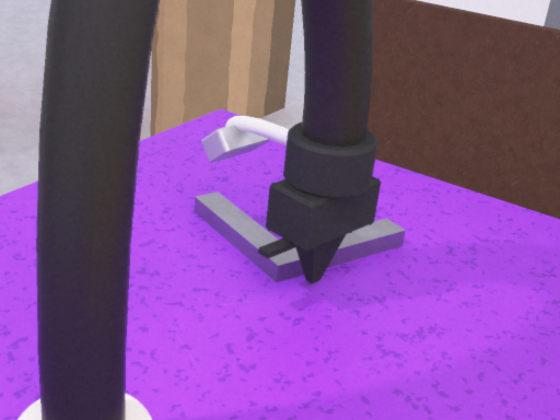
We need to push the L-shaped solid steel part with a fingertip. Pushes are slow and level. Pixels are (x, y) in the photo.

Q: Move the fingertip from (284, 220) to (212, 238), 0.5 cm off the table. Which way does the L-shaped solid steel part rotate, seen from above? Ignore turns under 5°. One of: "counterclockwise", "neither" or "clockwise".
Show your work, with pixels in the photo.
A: In the photo, it goes mostly left.
The center of mass is at (290, 239).
The push's line passes above the center of mass.
Pushing left, above the center of mass, turns it counterclockwise.
Answer: counterclockwise
